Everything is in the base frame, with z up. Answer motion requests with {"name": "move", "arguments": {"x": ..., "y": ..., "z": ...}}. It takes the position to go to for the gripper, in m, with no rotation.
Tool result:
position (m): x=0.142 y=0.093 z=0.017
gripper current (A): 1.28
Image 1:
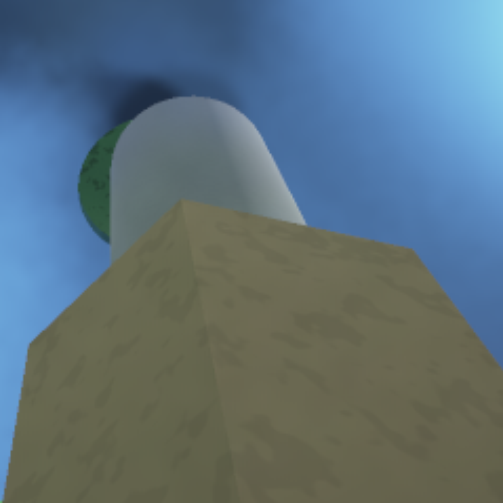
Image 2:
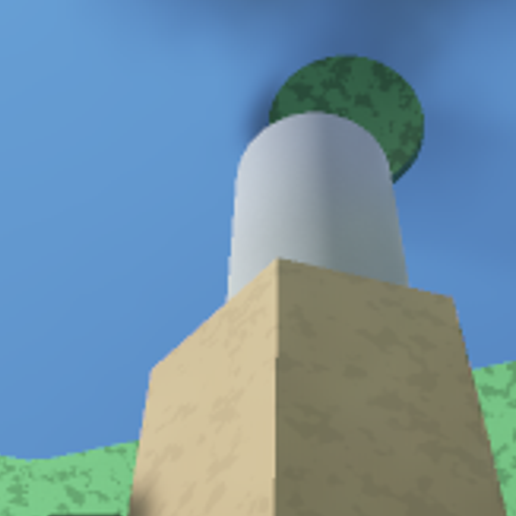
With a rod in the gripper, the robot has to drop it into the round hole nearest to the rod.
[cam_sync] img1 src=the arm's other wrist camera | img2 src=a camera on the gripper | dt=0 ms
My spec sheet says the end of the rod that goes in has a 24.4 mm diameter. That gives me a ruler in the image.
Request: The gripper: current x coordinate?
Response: 0.142
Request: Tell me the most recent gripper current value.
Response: 1.28 A
